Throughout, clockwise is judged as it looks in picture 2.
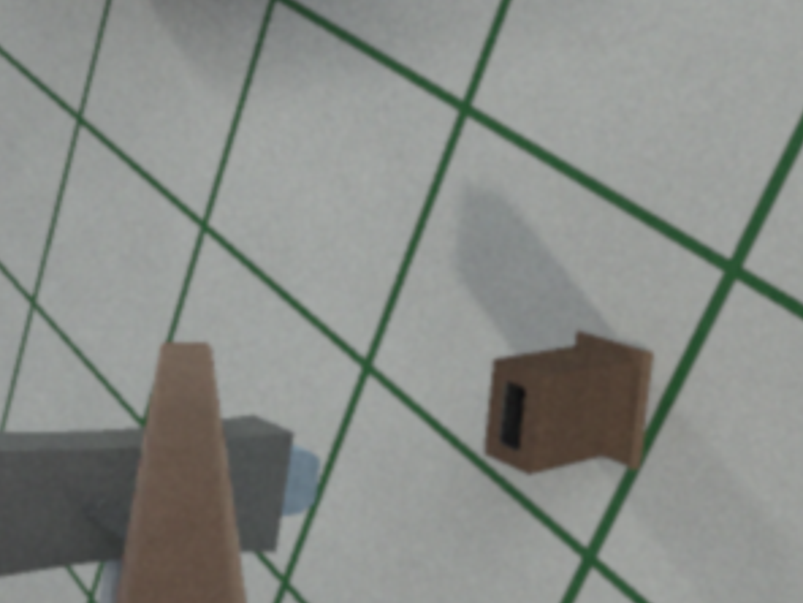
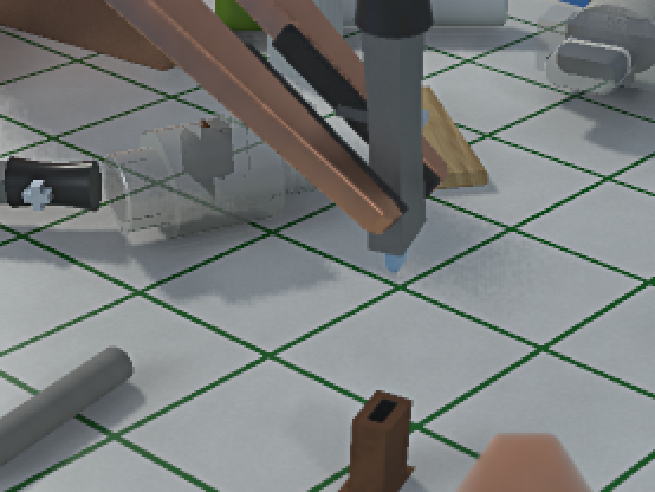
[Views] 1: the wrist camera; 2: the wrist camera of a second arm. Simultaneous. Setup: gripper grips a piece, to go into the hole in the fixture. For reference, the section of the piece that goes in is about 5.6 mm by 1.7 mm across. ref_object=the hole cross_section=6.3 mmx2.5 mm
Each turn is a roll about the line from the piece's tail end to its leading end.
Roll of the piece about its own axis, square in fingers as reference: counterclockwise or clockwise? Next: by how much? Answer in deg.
4 deg counterclockwise
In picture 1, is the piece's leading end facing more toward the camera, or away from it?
Away
